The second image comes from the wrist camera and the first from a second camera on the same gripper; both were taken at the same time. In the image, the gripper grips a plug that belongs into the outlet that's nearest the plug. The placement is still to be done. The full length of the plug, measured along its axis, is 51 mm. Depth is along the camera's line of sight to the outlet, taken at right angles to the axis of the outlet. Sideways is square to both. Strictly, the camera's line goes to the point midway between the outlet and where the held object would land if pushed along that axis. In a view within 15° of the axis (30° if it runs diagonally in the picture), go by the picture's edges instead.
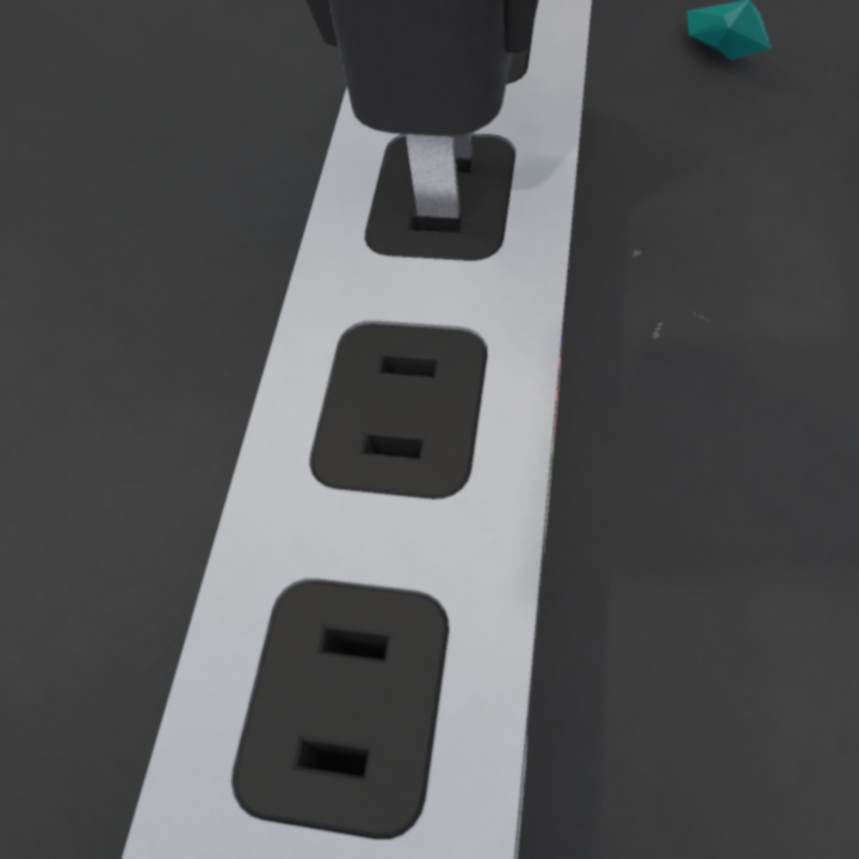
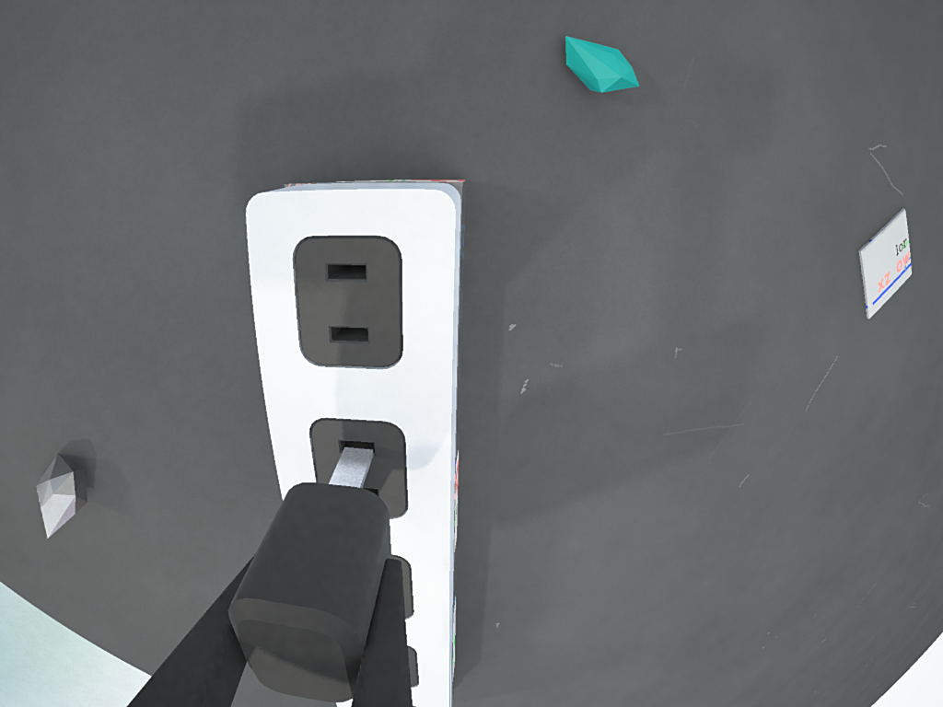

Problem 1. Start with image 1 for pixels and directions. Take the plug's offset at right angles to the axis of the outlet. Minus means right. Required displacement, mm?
0.7 mm

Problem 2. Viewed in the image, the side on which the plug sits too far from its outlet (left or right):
Right

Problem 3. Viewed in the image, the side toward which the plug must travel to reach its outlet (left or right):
Left
